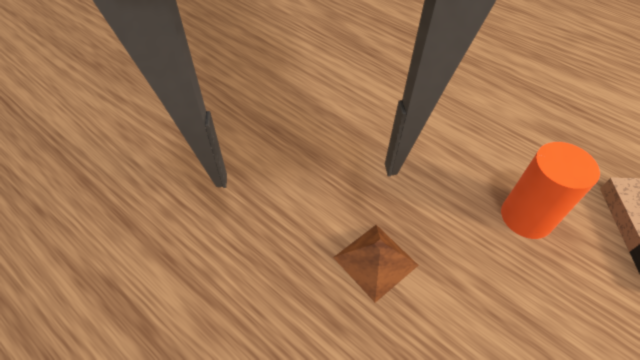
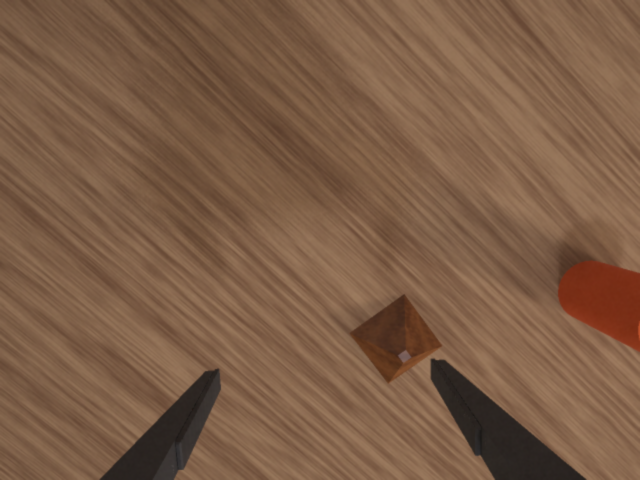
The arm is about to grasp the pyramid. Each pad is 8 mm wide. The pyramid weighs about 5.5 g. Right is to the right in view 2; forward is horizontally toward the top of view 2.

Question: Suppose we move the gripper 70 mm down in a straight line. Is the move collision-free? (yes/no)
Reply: no
